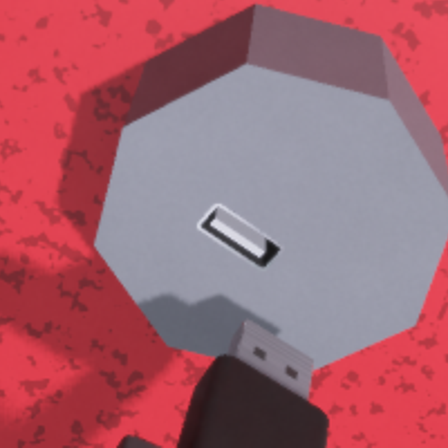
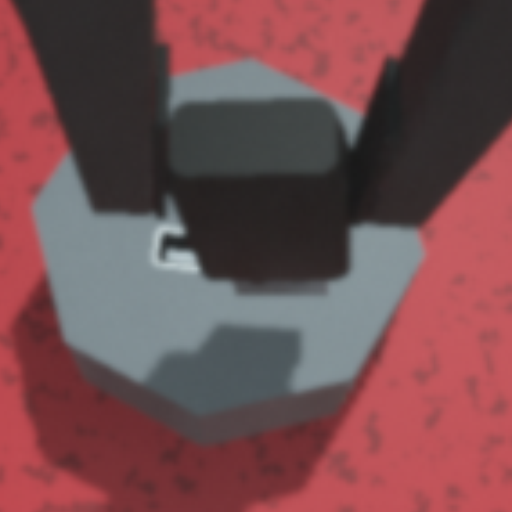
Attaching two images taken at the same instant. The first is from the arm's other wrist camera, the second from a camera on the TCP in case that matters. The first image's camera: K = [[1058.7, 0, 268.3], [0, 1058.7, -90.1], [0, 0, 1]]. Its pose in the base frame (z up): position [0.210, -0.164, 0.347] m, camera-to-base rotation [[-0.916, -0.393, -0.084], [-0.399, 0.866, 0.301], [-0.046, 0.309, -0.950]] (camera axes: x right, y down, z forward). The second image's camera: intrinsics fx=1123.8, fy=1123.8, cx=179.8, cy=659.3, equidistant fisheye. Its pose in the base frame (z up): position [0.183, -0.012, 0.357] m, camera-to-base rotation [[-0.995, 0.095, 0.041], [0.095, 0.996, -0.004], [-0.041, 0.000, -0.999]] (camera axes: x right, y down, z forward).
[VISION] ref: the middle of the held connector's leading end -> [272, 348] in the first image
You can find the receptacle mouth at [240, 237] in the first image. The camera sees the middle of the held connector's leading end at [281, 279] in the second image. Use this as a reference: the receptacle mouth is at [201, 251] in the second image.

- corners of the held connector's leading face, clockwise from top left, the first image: [246, 316], [315, 358], [299, 379], [230, 338]
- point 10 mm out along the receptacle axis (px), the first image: [235, 278]
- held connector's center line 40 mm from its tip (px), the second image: [254, 141]
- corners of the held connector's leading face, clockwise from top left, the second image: [236, 264], [328, 263], [328, 295], [235, 296]
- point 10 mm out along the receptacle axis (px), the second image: [200, 224]
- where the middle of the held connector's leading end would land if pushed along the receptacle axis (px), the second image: [278, 303]
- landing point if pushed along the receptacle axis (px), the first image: [275, 303]
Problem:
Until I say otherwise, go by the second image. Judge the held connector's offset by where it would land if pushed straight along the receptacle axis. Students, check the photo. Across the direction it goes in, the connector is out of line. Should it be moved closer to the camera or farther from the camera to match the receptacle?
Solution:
Farther
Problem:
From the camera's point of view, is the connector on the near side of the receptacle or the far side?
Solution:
The near side.
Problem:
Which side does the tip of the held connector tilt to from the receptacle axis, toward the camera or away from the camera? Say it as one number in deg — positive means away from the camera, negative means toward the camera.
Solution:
0
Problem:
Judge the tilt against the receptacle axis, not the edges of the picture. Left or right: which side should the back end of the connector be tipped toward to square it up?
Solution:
Right
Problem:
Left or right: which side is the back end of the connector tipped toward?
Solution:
Left
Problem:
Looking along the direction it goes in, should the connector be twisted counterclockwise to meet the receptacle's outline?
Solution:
No.
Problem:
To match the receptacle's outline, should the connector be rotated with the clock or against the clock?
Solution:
with
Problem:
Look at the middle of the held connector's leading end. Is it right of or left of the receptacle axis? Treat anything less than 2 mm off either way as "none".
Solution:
right
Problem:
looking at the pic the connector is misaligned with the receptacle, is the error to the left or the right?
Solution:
to the right
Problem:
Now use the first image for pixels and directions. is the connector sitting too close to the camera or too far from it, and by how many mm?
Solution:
too far from the camera, 12 mm
